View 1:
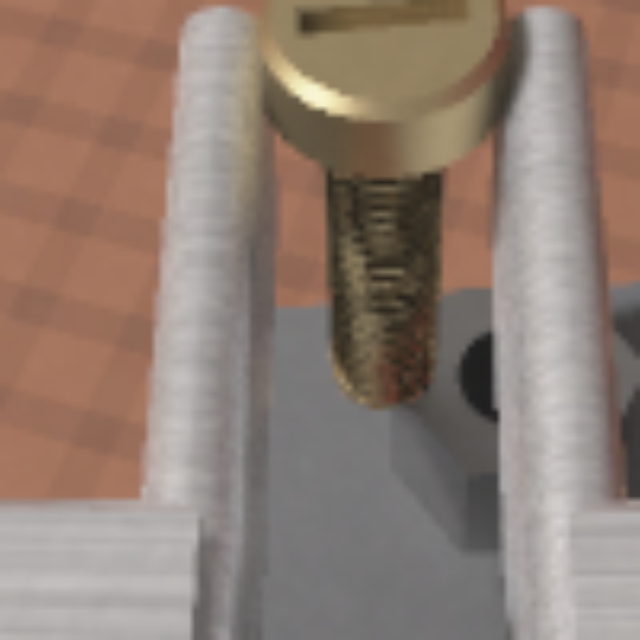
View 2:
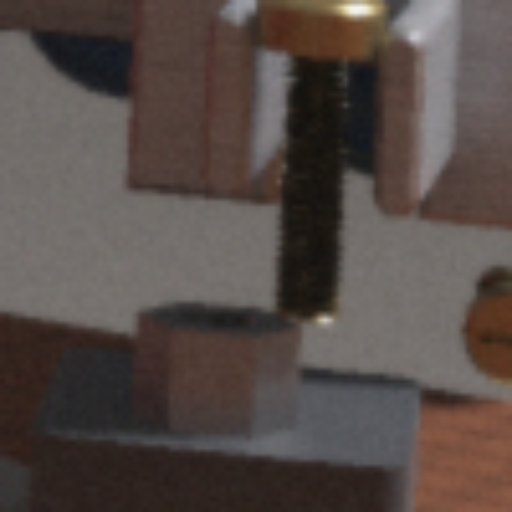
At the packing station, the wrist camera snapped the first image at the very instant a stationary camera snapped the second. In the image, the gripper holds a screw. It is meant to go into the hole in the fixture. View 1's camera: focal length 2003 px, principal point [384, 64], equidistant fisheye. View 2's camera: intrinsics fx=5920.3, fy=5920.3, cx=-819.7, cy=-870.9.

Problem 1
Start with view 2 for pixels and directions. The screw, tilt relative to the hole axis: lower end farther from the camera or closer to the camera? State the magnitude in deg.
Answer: 0°
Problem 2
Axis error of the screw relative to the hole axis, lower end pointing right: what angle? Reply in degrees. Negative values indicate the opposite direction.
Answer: 0
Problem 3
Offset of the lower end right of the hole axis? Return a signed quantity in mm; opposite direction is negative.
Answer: +7.6
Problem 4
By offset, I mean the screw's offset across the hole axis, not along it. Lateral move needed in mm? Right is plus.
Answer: -7.6 mm
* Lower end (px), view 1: [384, 367]
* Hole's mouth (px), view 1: [519, 375]
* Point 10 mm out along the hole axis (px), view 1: [530, 270]
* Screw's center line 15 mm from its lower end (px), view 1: [384, 200]
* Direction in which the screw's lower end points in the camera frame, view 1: [0.00, 0.67, 0.74]
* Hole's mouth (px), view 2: [218, 318]
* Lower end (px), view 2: [306, 315]
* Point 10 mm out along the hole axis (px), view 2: [224, 206]
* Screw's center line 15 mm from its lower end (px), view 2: [314, 146]
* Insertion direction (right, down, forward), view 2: [-0.04, 1.00, 0.01]
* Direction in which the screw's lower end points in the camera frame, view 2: [-0.04, 1.00, 0.01]
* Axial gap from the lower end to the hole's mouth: 1.1 mm
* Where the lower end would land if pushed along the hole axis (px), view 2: [305, 328]
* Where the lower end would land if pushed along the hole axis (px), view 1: [384, 377]
